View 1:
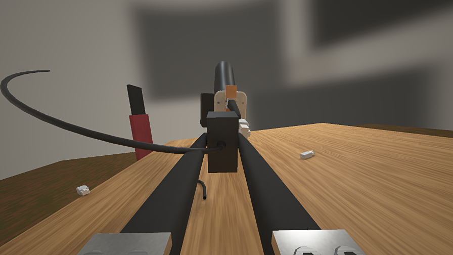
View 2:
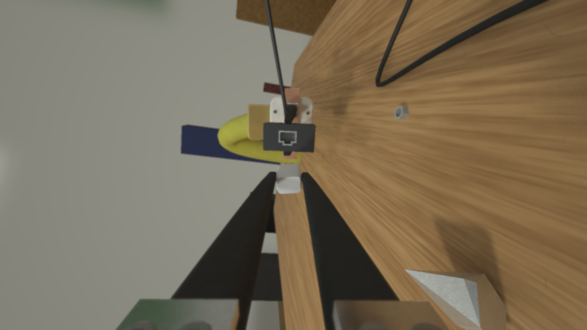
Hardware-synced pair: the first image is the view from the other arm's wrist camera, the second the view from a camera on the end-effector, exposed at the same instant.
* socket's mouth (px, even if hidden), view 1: [220, 133]
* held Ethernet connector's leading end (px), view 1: [244, 133]
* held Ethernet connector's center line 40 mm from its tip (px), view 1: [239, 124]
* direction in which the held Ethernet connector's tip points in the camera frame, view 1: [0.05, 0.23, -0.97]
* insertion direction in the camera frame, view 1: [0.06, 0.25, -0.97]
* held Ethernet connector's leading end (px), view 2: [289, 166]
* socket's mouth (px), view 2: [287, 136]
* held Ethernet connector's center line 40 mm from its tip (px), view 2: [289, 183]
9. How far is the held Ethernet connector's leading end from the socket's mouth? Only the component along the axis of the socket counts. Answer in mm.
Unclear from this far: about 0 to 15 mm. A closer look would help.
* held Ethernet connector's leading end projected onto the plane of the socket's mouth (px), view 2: [289, 164]
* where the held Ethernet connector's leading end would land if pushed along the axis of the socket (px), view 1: [246, 136]
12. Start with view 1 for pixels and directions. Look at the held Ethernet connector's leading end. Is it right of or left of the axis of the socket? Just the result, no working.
right
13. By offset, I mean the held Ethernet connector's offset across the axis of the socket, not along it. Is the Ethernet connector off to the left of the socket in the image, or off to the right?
It's off to the right.
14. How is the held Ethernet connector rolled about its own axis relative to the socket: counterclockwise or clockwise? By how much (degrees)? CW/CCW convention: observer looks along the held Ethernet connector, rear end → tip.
counterclockwise, 6 deg
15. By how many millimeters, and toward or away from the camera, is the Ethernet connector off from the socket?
10 mm away from the camera.
